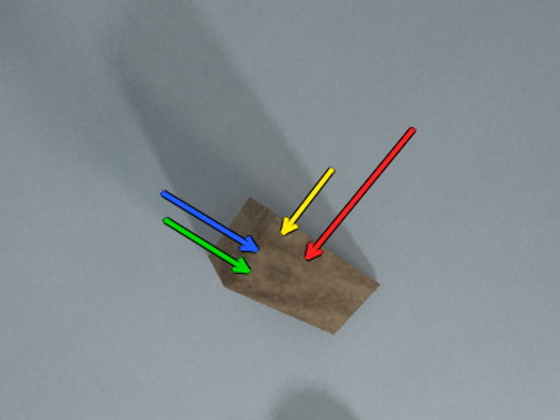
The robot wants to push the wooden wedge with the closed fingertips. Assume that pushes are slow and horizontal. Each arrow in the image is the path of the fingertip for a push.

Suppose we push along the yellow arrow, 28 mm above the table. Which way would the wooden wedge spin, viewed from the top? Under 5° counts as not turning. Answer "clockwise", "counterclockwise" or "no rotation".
counterclockwise
